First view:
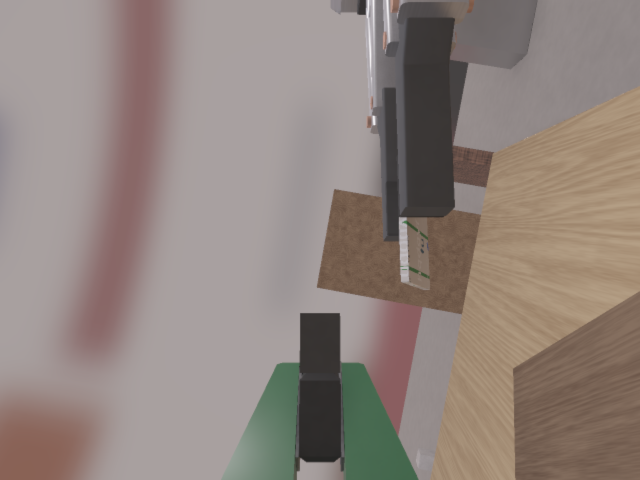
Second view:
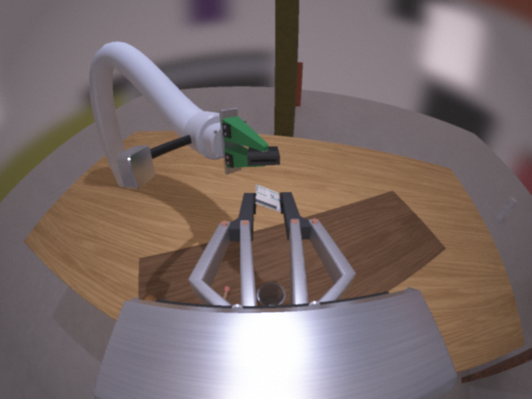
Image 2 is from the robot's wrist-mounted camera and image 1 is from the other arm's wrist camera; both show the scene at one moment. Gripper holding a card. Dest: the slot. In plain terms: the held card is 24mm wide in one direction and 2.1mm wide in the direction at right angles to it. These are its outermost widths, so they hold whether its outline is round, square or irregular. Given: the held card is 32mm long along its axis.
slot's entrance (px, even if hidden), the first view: (320, 315)
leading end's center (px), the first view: (416, 286)
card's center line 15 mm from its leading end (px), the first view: (414, 234)
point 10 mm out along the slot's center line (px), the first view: (320, 278)
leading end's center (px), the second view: (267, 189)
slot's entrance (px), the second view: (263, 160)
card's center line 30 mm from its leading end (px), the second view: (268, 205)
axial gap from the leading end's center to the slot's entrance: 8.2 mm
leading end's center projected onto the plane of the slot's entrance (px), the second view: (266, 185)
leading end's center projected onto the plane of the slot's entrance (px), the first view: (417, 315)
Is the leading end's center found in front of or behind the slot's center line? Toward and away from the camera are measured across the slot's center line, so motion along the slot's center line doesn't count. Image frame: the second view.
behind
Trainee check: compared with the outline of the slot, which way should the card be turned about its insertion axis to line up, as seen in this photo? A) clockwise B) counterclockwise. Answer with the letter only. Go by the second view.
B
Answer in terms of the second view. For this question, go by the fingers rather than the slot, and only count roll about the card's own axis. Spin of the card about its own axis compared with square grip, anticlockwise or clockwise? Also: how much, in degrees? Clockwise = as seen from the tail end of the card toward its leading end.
clockwise, 25°
